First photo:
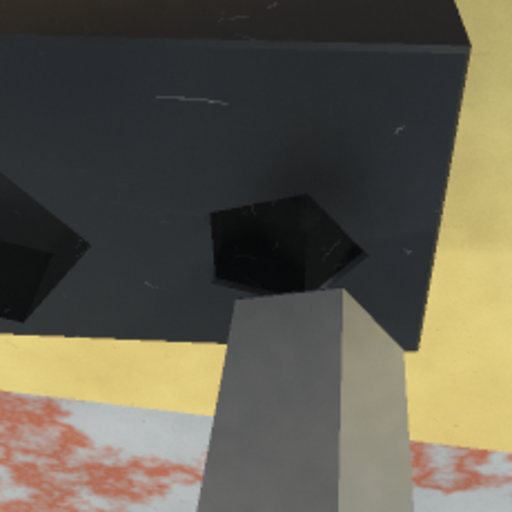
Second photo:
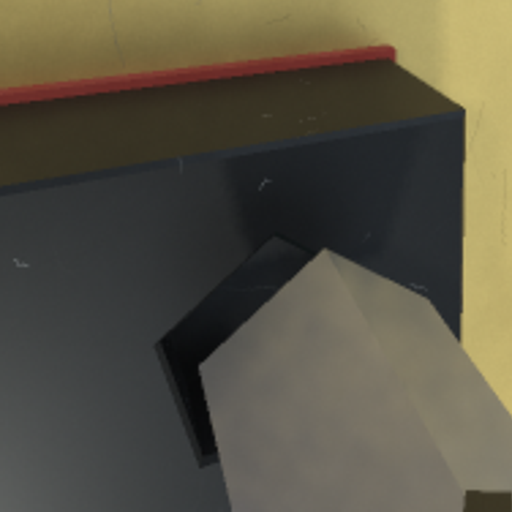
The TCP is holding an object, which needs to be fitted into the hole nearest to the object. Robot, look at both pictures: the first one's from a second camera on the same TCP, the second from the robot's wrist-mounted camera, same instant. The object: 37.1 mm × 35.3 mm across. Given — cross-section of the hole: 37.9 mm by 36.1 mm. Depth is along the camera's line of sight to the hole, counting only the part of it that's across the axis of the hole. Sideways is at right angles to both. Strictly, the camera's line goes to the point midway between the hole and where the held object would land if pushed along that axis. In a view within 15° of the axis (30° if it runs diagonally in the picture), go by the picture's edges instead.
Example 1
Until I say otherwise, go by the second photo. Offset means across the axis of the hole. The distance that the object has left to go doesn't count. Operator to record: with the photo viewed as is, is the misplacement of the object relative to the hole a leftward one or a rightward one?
Rightward
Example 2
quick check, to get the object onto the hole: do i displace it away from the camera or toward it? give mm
away from the camera, 6.2 mm
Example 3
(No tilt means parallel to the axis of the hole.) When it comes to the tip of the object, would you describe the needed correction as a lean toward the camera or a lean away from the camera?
Away
